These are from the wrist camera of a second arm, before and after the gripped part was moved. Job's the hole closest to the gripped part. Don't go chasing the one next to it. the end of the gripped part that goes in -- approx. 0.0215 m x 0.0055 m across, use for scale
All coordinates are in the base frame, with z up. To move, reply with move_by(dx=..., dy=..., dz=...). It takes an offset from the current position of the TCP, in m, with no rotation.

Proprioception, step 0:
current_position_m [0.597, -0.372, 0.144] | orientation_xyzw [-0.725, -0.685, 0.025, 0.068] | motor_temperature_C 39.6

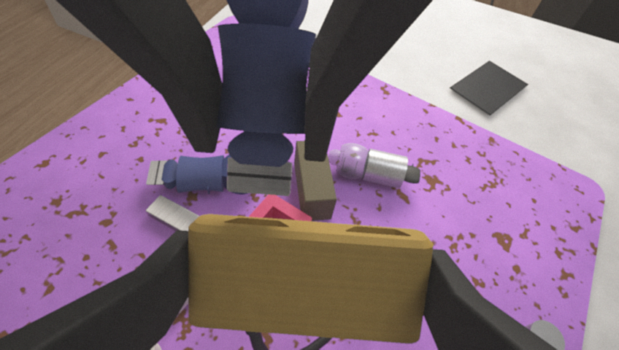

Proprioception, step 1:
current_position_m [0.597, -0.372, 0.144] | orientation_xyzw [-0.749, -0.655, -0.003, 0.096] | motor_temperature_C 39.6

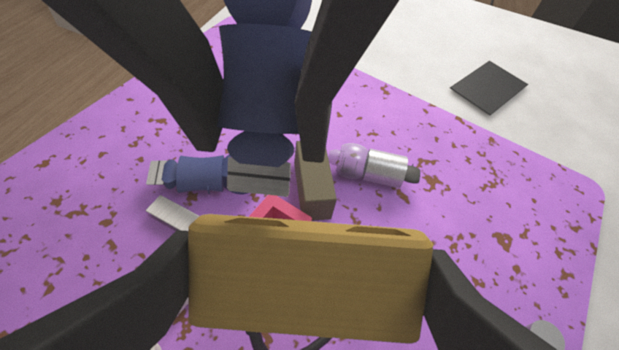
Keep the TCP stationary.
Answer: move_by(dx=0.000, dy=0.000, dz=0.000)
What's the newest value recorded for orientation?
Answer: [-0.749, -0.655, -0.003, 0.096]
